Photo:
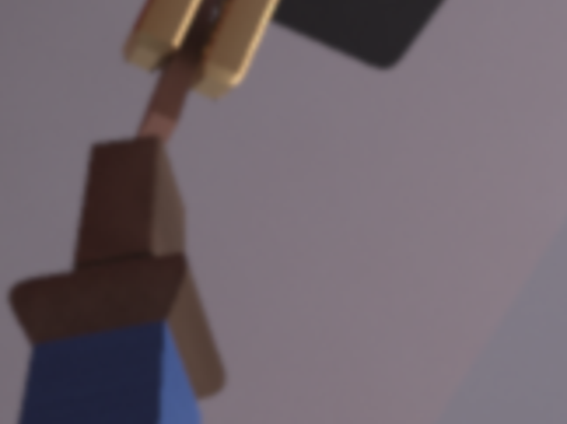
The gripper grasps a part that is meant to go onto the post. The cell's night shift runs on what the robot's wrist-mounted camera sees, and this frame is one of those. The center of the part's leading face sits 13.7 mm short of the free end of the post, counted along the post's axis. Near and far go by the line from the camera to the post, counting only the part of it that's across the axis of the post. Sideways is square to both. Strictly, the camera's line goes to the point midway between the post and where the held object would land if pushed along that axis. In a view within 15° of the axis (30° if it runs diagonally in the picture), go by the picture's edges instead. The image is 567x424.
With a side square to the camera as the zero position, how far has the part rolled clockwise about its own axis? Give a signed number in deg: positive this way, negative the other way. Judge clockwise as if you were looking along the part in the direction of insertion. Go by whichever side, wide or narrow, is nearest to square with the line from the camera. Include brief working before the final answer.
Across its leading end, its midline runs from x=106, y=185 to x=174, y=174
Square to the camera, that would run from x=105, y=177 to x=175, y=181
So it's rolled about 18° anticlockwise
Answer: -18

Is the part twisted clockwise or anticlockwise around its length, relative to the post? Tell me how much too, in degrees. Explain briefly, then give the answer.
Across its leading end, its midline runs from x=106, y=185 to x=174, y=174
Matched to the post, that would run from x=107, y=170 to x=172, y=189
So it's rolled about 35° anticlockwise
Answer: anticlockwise, 35°

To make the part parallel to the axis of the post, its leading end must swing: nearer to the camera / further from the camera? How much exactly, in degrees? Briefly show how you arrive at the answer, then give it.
If it were straight, the part would be seen about 38° from end-on
It's seen about 40° from end-on
Its back end leans 40 - 38 = 2° further from the camera, so its leading end points nearer to the camera
Answer: further, 2°

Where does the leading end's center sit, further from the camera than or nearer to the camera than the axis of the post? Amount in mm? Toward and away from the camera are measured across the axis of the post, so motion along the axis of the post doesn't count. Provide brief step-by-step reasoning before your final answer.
Leading end at x=140, y=179, post at x=151, y=141
Gap along the axis ≈ 13.7 mm
Pushed straight on, it lands at x=160, y=123
Its miss has a component of 20.0 px nearer to the camera
Scale that way ≈ 5.66 px/mm
Offset = 20.0 / 5.66 = 3.5 mm
Answer: nearer, 3.5 mm

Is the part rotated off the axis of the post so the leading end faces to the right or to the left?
left

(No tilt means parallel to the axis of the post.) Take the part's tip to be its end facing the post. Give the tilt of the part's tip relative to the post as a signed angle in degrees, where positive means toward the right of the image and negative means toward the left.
-8°
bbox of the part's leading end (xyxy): [89, 132, 187, 224]
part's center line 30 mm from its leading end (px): x=124, y=356
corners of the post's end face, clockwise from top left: x=152, y=111, x=178, y=122, x=151, y=170, x=125, y=160
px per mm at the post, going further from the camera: 5.6
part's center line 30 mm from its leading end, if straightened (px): x=82, y=345
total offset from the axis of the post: 3.5 mm
